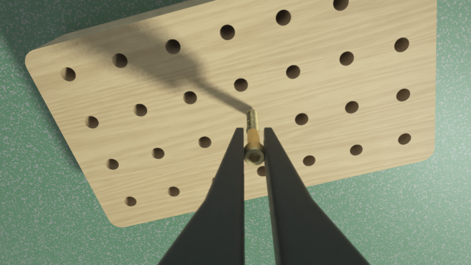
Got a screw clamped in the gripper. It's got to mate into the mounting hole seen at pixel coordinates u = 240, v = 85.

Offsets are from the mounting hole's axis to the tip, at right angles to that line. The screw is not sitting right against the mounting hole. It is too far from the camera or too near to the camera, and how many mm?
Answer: Too far from the camera, by 16.6 mm.
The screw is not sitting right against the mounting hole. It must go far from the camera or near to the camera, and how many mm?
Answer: Near to the camera, by 16.6 mm.
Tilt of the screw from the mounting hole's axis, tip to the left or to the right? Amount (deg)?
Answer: 3° right
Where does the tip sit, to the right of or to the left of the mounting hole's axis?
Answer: right
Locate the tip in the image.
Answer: (251, 113)
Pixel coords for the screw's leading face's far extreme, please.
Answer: (252, 118)
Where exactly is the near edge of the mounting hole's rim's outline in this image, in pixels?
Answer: (239, 78)
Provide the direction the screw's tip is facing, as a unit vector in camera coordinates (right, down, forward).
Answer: [0.02, -0.46, 0.89]
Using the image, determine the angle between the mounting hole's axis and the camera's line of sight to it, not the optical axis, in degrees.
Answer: 19
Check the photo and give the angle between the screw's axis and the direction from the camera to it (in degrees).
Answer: 24
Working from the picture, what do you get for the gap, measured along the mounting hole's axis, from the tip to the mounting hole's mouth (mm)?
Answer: 2.3
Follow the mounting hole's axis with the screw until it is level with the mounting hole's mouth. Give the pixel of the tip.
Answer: (251, 112)
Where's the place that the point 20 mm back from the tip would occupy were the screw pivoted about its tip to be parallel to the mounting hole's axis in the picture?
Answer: (254, 130)
